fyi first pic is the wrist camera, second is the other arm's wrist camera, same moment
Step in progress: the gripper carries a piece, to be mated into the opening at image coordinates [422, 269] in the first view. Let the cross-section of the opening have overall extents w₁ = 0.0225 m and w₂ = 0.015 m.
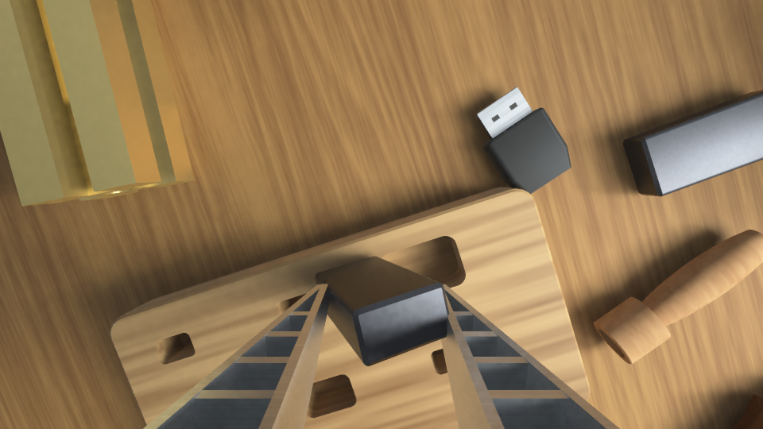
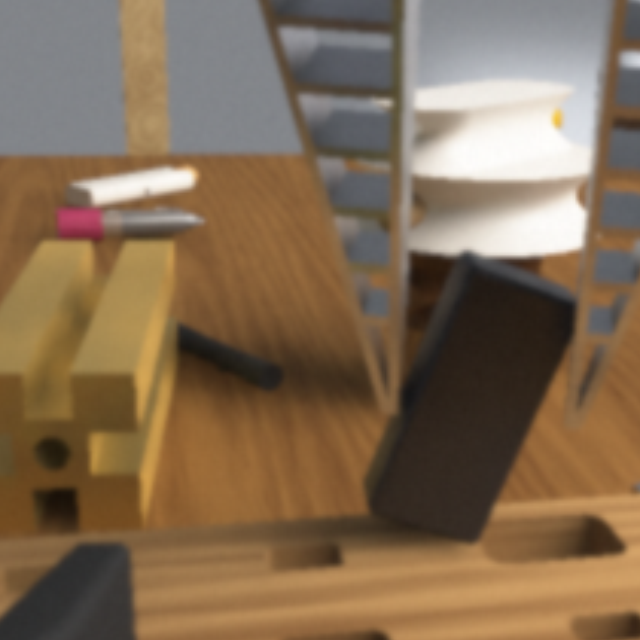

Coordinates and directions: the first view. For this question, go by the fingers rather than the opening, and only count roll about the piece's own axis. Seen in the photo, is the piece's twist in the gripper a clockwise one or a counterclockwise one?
It's a counterclockwise twist.
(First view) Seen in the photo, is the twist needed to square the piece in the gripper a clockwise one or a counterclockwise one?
It's a clockwise twist.
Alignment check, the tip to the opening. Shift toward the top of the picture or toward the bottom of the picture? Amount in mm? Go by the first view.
3 mm up
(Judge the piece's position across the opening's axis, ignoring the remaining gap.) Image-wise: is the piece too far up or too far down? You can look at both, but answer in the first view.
Too far down
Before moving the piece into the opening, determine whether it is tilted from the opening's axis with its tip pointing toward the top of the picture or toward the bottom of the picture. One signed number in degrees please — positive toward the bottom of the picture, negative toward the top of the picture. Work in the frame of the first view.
4
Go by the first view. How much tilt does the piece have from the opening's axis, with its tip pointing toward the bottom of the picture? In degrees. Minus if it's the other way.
4
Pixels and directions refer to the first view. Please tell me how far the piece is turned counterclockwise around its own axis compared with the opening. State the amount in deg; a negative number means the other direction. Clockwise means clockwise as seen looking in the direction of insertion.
-6
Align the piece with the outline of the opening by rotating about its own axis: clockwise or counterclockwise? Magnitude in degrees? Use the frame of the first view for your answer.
6 degrees counterclockwise
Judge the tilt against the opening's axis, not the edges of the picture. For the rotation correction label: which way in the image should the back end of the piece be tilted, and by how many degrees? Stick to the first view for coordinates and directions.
Left, 20°
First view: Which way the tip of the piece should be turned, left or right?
It should be turned to the right.
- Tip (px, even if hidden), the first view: (350, 282)
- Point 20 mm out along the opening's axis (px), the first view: (429, 290)
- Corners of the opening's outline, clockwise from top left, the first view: (377, 257), (452, 232), (468, 282), (393, 305)
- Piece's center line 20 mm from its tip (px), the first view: (372, 298)
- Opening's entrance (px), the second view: (548, 538)
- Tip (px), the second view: (417, 516)
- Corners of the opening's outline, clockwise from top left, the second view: (466, 522), (599, 512), (633, 554), (491, 566)
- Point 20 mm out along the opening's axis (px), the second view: (557, 419)
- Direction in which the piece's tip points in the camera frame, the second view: [-0.38, 0.87, 0.30]
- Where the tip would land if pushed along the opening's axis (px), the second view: (417, 537)
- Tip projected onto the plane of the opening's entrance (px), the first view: (351, 278)
